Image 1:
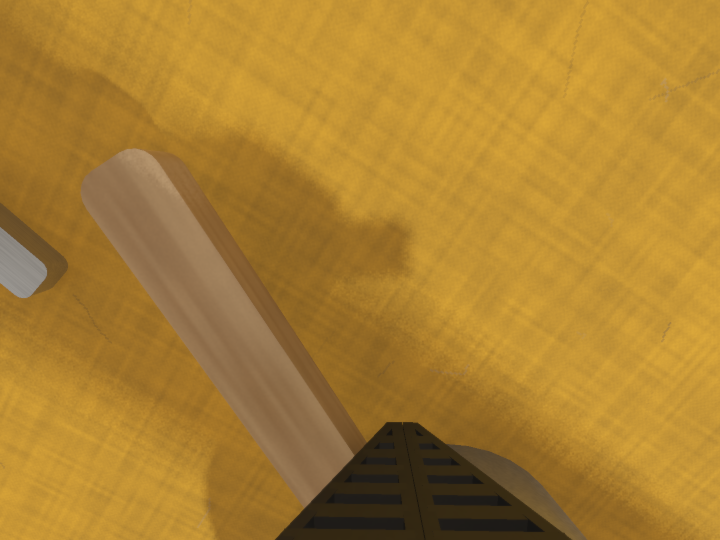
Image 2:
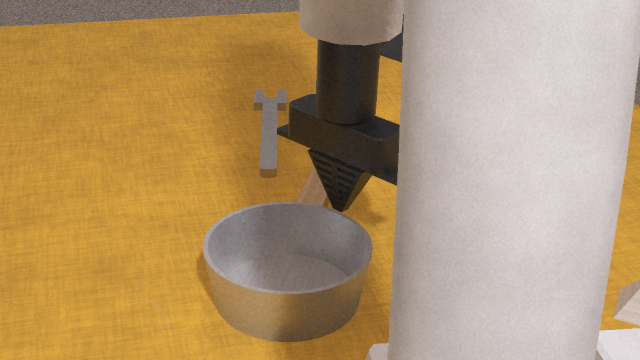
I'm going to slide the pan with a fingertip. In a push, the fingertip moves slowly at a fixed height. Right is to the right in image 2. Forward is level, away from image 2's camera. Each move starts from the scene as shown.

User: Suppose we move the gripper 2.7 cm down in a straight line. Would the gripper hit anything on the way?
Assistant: Yes

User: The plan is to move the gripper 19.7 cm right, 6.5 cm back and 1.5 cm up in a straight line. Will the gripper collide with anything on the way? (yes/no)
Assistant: no

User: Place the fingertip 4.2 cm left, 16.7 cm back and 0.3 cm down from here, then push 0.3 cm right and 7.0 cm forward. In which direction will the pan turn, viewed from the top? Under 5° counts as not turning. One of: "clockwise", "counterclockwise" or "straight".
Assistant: straight

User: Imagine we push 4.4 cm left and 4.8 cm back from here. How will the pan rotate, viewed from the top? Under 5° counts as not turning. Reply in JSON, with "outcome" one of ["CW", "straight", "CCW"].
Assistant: {"outcome": "CCW"}

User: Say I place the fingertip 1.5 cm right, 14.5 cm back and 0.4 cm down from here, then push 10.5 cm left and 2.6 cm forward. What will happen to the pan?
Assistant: It slides, and turns clockwise by about 35° (seen from above).

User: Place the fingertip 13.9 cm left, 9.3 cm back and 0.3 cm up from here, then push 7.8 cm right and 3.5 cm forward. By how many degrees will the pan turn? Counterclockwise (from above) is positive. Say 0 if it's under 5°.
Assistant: -9

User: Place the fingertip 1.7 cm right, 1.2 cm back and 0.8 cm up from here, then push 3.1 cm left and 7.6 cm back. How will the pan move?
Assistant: It slides, and turns clockwise by about 35° (seen from above).

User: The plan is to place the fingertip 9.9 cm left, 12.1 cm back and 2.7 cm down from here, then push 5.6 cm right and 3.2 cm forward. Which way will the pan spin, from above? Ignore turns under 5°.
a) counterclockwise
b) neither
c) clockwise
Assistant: a

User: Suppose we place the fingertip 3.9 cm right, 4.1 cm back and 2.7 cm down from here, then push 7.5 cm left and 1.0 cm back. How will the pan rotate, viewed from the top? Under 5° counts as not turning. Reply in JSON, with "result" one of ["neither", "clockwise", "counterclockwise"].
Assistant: {"result": "counterclockwise"}

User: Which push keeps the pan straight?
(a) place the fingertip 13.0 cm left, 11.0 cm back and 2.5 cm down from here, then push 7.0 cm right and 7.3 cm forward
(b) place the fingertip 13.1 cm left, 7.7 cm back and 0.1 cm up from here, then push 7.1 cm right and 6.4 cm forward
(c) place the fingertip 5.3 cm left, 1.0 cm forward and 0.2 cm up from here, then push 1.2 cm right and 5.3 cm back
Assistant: (c)
